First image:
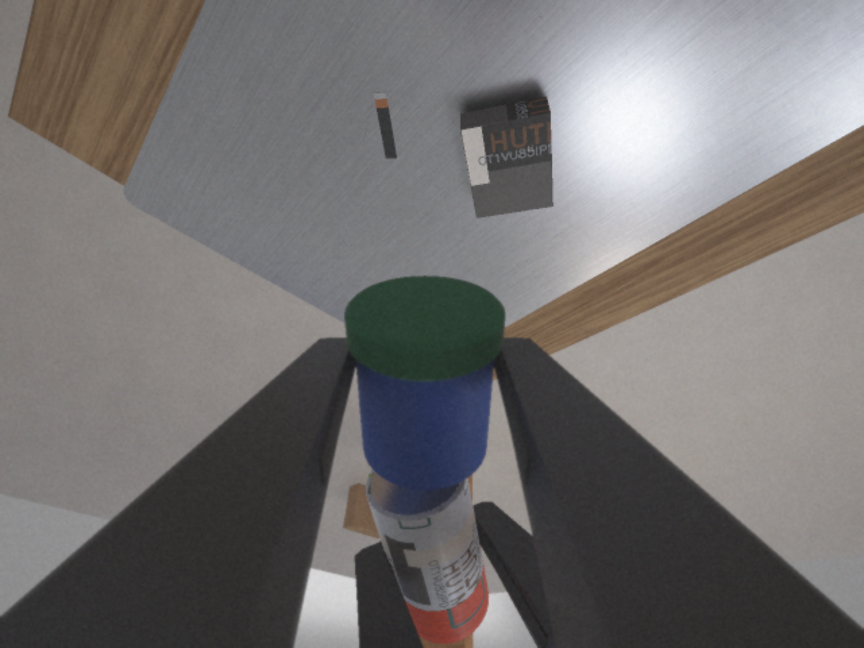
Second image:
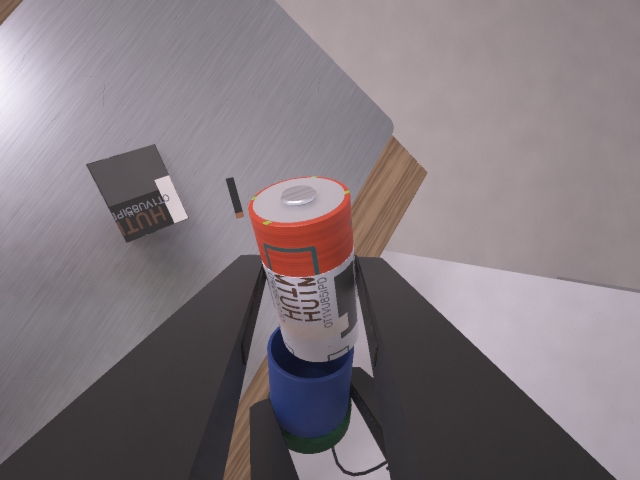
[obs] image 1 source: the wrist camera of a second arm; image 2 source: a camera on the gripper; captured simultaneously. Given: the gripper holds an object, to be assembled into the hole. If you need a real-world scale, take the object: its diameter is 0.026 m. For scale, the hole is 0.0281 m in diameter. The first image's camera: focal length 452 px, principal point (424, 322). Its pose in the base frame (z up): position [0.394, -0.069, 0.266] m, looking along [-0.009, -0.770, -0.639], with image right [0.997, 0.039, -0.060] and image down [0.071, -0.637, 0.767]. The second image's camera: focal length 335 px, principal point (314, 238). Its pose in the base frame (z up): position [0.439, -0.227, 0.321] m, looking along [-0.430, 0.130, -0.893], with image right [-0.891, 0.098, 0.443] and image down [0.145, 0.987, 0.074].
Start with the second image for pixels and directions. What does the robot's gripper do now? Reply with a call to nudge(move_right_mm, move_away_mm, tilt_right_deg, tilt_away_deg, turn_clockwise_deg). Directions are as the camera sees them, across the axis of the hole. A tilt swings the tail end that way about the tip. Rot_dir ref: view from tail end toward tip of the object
nudge(-3.4, 1.4, 8, 6, 0)
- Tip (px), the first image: (415, 476)
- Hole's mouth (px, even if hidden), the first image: (424, 442)
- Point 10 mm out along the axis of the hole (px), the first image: (424, 471)
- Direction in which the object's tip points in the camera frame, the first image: [-0.18, -0.88, -0.44]
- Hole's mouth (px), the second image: (310, 344)
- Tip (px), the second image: (321, 329)
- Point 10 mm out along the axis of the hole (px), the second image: (311, 323)
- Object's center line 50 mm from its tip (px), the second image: (298, 197)
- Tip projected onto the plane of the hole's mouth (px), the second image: (320, 348)
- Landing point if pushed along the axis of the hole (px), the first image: (415, 450)
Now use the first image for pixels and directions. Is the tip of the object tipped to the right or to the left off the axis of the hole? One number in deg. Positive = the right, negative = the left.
-10
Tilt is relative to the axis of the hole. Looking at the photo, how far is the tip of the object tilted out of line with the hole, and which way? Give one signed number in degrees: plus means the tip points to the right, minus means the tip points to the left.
-10°
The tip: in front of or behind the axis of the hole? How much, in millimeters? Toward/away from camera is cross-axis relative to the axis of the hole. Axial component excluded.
In front, 2.7 mm
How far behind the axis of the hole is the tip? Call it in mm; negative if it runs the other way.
-2.7
